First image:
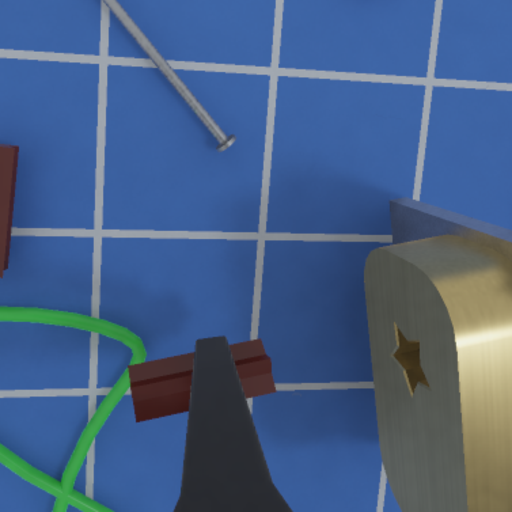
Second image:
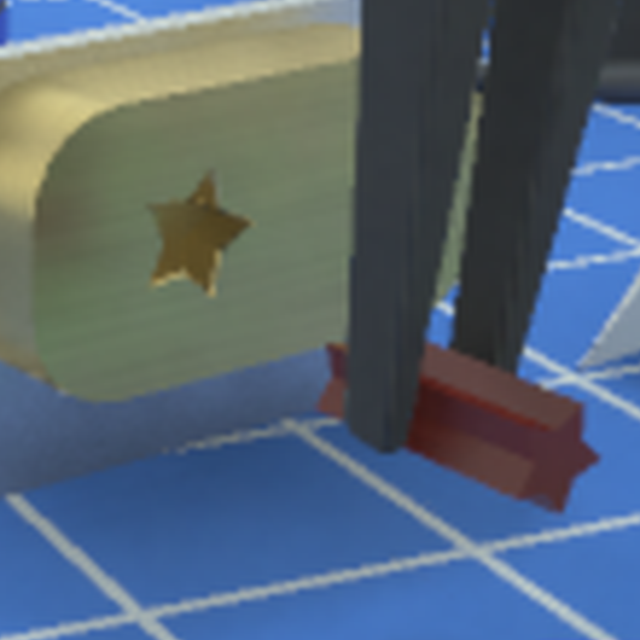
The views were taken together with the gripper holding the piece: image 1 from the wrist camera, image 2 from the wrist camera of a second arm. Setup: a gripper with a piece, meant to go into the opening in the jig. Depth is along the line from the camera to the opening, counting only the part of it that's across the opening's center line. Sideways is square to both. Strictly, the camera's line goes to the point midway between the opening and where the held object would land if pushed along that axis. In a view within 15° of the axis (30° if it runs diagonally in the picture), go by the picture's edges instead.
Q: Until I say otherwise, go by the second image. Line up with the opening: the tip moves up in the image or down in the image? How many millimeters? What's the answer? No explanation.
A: 7.4 mm up
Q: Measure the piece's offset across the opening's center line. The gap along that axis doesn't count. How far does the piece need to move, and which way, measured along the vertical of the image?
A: 7.4 mm toward the top
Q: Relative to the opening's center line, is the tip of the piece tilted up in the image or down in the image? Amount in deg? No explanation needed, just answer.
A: 0°
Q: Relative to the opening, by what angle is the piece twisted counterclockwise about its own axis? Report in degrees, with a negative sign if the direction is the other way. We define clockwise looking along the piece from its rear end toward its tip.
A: -10
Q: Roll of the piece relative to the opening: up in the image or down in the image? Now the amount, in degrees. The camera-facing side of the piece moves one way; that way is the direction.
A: 10° up
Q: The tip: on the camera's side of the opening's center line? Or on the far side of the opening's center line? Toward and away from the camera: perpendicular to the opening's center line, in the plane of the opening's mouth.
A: Far side
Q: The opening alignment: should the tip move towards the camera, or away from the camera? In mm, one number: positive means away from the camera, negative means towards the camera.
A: -3.2
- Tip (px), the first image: (267, 367)
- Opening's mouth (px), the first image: (408, 360)
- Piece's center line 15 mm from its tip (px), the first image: (197, 381)
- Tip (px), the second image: (355, 374)
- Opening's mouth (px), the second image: (196, 235)
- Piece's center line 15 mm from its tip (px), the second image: (457, 417)
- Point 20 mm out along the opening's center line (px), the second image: (315, 281)
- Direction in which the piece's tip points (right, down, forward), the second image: [-0.53, -0.28, 0.80]
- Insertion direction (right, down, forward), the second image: [-0.53, -0.27, 0.80]
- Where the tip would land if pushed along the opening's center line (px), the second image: (190, 305)
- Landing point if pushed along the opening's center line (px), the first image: (388, 341)
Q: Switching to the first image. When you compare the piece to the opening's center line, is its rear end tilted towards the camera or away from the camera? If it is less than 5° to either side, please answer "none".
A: none
